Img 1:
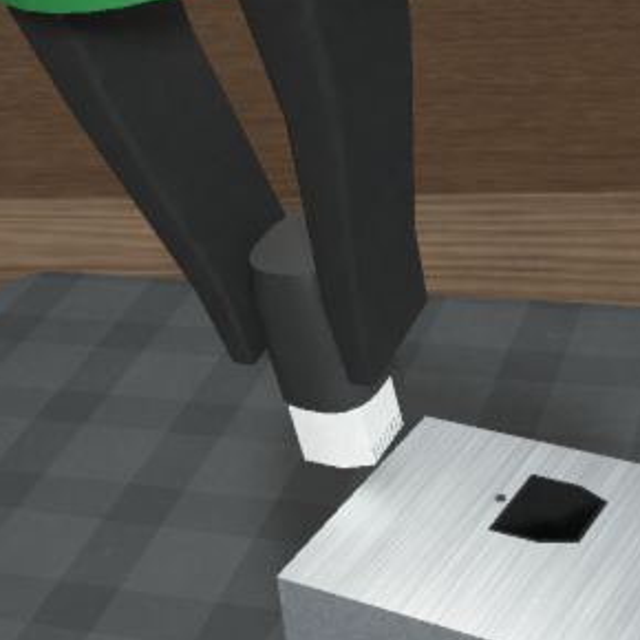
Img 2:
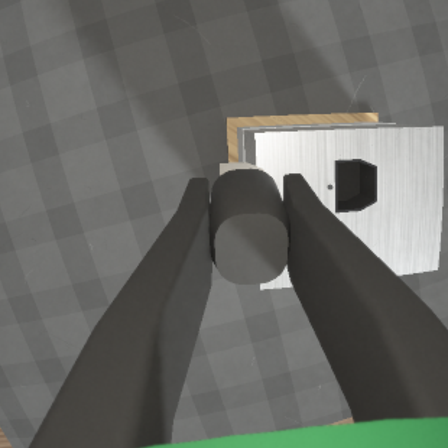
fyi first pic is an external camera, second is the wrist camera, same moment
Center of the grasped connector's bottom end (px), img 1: [357, 438]
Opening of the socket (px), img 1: [551, 511]
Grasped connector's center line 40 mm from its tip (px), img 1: [311, 275]
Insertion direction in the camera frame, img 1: [0.12, 0.85, 0.51]
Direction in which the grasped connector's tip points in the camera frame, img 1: [0.24, 0.76, 0.60]
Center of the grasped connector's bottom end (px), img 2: [242, 186]
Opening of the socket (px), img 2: [356, 185]
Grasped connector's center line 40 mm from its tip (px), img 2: [249, 237]
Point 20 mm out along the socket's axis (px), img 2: [377, 195]
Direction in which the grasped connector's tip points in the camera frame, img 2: [0.04, -0.30, 0.95]
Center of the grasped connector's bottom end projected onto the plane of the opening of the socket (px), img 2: [241, 184]
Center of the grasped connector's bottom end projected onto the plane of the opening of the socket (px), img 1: [359, 455]
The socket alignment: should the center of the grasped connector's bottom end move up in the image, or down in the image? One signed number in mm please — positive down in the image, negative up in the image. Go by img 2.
0
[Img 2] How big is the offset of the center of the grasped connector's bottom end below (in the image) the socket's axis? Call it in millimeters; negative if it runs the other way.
0
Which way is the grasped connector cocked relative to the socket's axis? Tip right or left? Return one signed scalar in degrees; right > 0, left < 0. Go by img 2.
2
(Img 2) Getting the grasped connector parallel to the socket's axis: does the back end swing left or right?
Right
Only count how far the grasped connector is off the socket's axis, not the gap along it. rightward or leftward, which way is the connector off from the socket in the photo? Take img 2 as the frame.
leftward
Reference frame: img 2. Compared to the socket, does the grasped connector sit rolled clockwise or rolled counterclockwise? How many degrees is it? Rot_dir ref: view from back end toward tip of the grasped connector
0 deg
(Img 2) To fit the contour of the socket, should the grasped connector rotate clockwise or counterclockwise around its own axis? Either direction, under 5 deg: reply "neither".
neither
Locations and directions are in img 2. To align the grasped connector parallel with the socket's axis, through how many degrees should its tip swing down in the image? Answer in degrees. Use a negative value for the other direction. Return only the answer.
10
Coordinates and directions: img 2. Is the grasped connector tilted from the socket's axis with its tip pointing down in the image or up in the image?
Up
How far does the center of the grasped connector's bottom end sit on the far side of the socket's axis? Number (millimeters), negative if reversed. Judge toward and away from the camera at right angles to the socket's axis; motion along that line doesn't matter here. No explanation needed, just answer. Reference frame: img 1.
23
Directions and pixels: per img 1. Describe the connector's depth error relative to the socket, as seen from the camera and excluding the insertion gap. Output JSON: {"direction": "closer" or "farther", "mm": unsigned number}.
{"direction": "farther", "mm": 23}
